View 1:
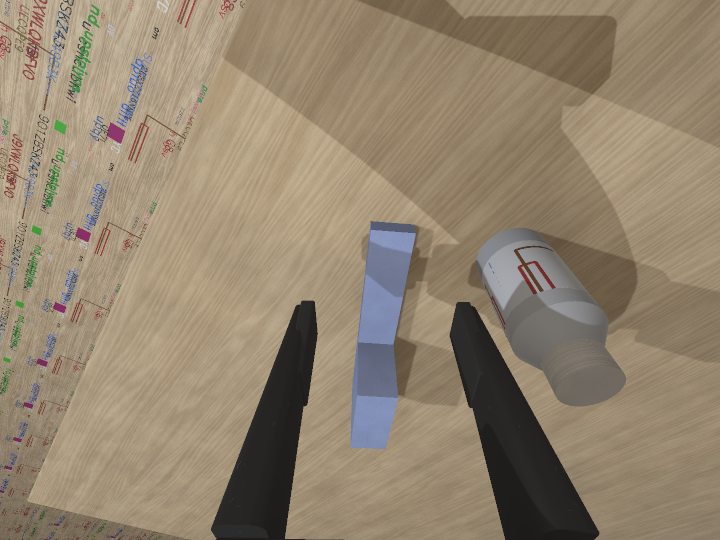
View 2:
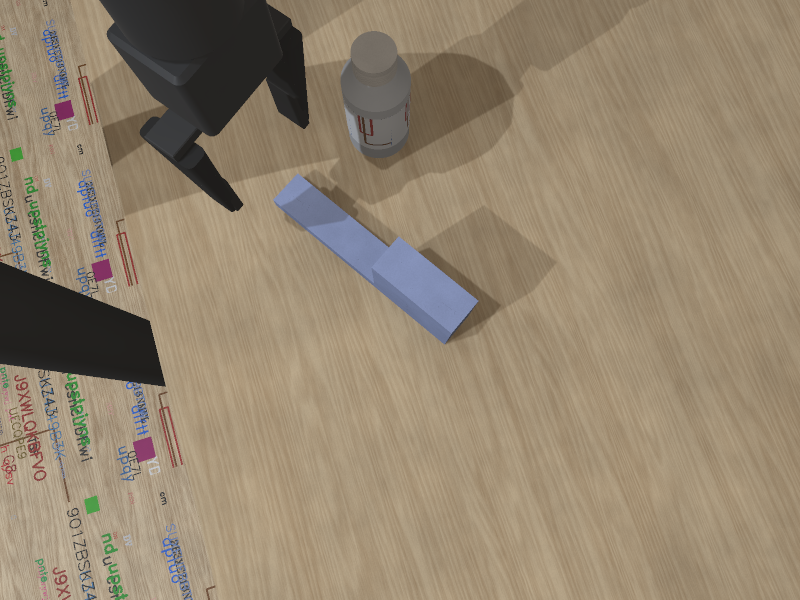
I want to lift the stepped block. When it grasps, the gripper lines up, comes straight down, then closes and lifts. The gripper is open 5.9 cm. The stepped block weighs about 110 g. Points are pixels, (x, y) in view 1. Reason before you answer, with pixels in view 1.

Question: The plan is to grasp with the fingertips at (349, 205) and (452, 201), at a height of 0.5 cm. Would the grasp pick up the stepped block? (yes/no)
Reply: Way in: clear.
Between the pads: nothing. They close 0.4 cm to the side of it.
Answer: no
